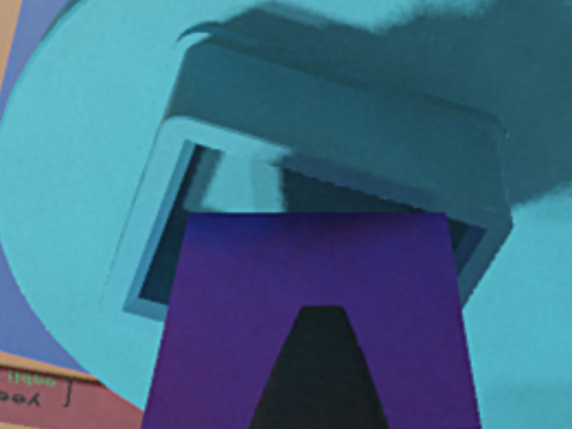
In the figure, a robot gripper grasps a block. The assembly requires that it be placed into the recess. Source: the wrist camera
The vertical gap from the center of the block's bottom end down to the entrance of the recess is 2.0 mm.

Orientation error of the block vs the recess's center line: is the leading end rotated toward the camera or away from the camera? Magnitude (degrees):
5 degrees away
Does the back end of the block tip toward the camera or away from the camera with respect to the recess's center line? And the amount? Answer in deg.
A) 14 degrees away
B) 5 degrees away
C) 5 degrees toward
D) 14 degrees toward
C
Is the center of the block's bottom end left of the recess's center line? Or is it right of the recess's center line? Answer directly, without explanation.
right
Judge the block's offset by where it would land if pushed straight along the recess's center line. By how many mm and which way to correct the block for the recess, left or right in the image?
4 mm left
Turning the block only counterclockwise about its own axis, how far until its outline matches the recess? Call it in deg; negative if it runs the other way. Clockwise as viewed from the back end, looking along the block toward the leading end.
-20
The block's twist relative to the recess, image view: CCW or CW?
CCW
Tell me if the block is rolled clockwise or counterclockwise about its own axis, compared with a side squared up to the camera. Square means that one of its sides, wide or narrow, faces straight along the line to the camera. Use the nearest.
counterclockwise
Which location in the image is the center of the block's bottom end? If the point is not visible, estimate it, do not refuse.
(318, 285)
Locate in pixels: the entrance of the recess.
(297, 271)
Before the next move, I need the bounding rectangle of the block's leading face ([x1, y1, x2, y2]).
[193, 212, 442, 352]
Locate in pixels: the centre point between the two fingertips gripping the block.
(323, 411)
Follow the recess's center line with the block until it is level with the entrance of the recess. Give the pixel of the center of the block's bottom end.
(319, 275)
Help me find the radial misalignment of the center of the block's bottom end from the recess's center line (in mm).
4
